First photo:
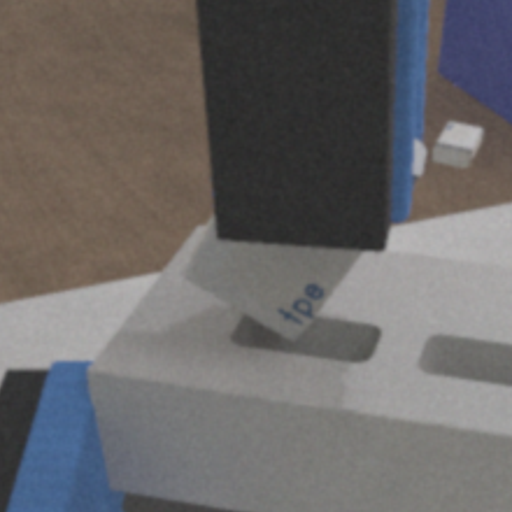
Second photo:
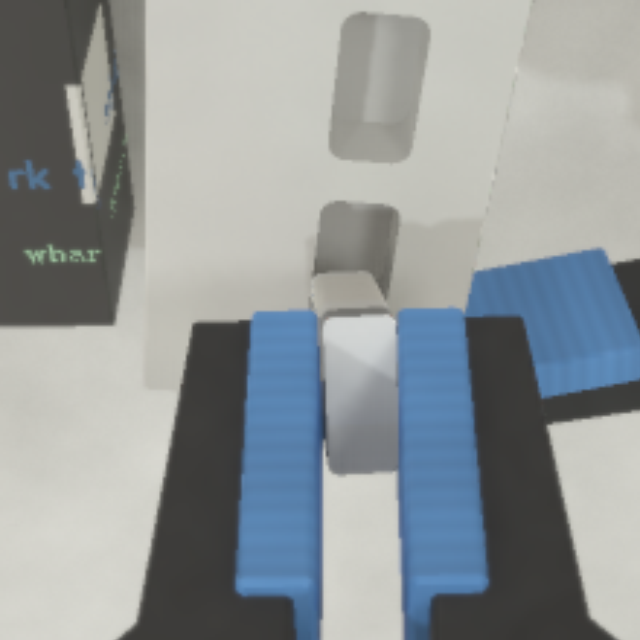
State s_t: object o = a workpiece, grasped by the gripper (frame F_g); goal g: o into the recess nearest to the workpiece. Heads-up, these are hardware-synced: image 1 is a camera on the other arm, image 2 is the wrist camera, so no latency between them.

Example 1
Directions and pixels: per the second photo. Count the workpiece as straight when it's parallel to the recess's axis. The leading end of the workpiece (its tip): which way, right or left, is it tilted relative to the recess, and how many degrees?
Left, 4°
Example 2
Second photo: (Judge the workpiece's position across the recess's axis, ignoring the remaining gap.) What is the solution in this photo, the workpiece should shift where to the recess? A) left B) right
B
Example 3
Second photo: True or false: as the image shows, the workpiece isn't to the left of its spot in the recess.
False
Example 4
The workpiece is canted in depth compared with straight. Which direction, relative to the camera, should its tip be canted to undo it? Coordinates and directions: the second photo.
Toward the camera
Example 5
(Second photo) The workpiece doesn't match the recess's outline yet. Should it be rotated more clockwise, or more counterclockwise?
It should be rotated more clockwise.
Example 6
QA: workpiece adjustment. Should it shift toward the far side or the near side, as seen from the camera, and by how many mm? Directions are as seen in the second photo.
Near side, 7 mm
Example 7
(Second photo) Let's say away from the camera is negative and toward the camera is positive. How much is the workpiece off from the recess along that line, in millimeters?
-7 mm
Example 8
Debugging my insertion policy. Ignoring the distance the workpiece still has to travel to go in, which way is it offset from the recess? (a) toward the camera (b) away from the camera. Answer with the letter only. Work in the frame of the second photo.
b
